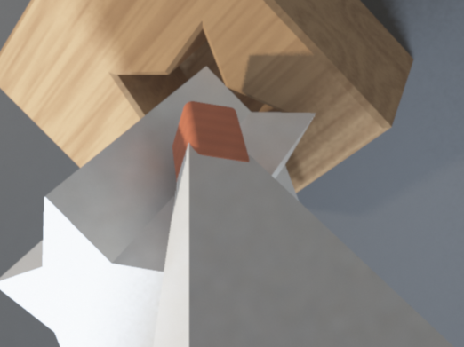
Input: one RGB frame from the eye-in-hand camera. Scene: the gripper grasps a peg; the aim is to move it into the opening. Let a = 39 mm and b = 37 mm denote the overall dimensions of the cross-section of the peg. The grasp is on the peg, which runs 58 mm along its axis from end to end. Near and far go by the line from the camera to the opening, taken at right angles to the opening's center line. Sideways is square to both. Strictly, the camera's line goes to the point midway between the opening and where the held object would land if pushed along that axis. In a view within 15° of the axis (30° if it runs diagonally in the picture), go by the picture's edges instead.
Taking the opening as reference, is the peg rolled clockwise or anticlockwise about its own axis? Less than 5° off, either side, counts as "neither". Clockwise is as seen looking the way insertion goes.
anticlockwise

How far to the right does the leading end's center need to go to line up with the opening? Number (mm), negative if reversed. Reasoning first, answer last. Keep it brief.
Leading end at (233, 156), opening at (191, 120)
Gap along the axis ≈ 7.7 mm
Pushed straight in, it lands at (244, 142)
Its miss has a component of 55.1 px to the right
Scale that way ≈ 4.36 px/mm
Offset = 55.1 / 4.36 = 12.6 mm
Answer: -12.6

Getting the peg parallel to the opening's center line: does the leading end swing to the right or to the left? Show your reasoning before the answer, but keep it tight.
Leading end at (233, 156)
50 mm back along its center line: (123, 286)
If it were straight, that would be at (135, 294)
The difference has a component of 14.6 px to the left
At about 6.22 px/mm, that's 14.6 / 6.22 = 2.3 mm
Its rear end leans asin(2.3 / 50) = 3° that way, so its leading end points to the right
Answer: left

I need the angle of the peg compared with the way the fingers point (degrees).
30

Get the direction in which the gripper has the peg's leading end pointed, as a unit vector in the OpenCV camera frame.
[0.49, -0.52, 0.70]

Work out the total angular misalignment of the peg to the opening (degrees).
3
